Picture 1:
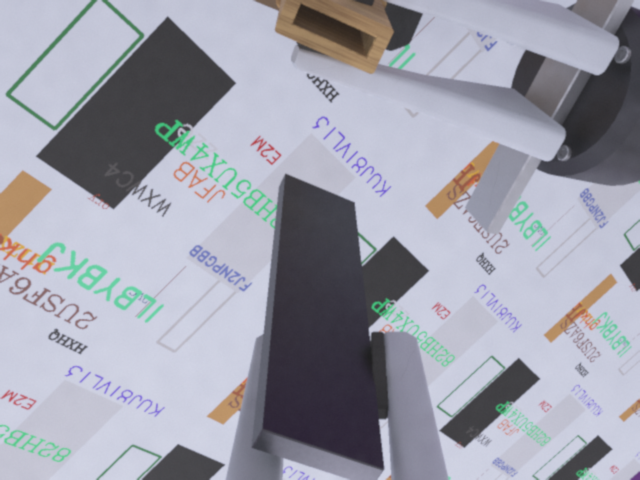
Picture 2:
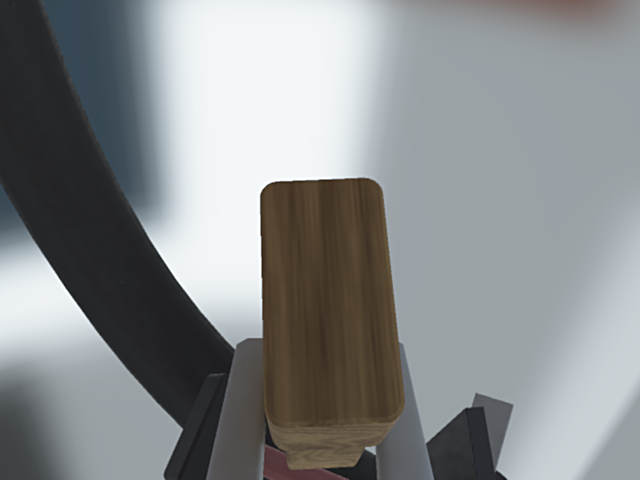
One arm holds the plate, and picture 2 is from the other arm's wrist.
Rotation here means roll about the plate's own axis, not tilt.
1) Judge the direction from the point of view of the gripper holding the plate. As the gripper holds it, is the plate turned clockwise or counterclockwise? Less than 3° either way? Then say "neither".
clockwise
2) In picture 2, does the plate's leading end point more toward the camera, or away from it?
toward
